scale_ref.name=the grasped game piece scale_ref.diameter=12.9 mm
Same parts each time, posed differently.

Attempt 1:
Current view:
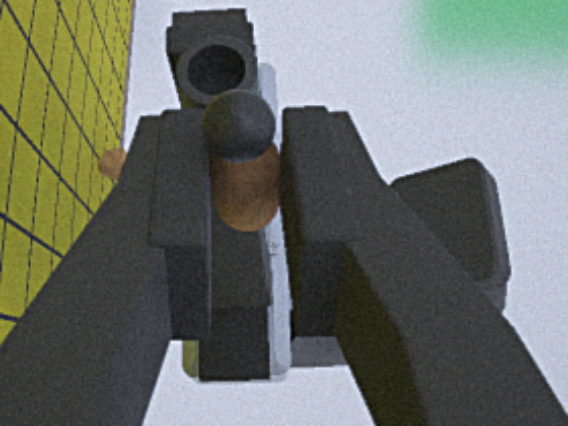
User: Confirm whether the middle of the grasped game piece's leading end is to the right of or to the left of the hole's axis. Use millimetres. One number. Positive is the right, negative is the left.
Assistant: +2.7

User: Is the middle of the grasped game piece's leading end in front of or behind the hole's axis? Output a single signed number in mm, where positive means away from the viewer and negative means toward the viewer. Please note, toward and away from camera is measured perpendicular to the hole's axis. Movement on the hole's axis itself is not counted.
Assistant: -33.1

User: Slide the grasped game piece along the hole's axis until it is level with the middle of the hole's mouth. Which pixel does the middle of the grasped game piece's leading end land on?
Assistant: (248, 203)

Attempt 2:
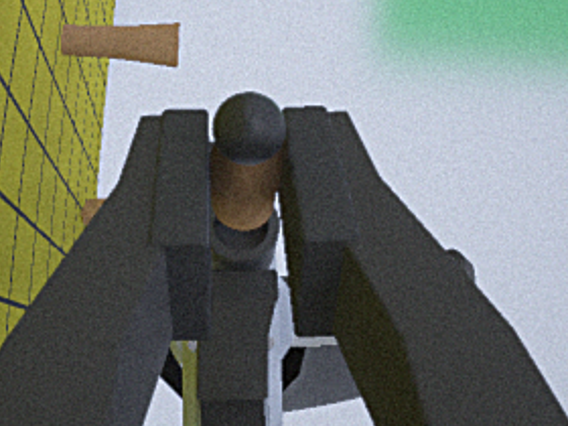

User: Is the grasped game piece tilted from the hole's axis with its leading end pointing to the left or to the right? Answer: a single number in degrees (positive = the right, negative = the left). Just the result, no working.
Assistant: 0

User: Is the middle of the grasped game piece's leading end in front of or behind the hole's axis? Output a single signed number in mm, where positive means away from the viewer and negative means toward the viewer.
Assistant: -3.3

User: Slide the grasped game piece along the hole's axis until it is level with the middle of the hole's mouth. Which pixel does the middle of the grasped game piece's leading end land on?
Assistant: (240, 237)

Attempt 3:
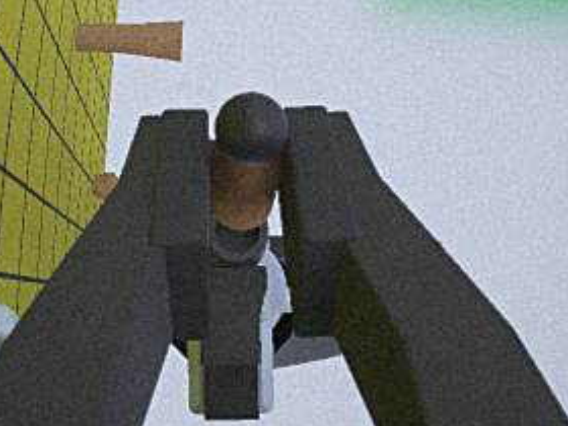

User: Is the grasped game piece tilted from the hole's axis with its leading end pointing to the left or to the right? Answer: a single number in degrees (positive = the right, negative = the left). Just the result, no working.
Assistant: -1

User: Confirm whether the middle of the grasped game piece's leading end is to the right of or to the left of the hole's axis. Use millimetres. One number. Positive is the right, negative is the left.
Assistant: -0.4

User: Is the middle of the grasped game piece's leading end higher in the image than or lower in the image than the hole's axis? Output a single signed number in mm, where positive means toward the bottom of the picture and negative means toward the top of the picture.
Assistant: +8.5

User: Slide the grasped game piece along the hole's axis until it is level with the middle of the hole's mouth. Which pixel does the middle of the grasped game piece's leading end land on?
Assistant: (236, 258)

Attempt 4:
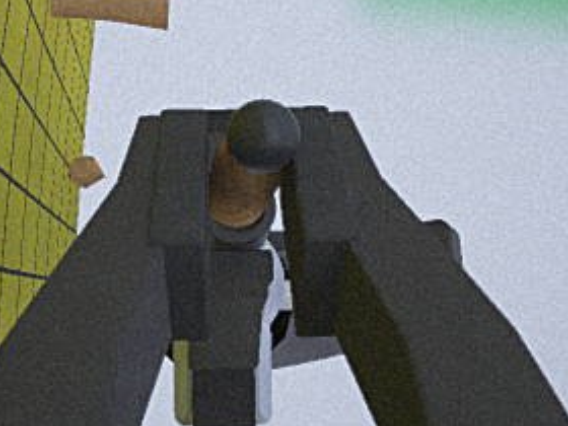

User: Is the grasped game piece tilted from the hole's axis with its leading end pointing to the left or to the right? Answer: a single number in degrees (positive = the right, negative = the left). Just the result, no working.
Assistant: -4

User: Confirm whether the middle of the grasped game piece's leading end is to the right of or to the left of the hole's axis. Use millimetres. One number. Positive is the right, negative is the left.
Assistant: -2.0

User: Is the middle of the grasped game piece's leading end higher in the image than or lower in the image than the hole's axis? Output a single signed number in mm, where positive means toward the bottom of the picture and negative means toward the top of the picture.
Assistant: +5.0

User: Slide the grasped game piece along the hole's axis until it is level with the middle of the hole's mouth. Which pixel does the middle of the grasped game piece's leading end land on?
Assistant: (230, 226)
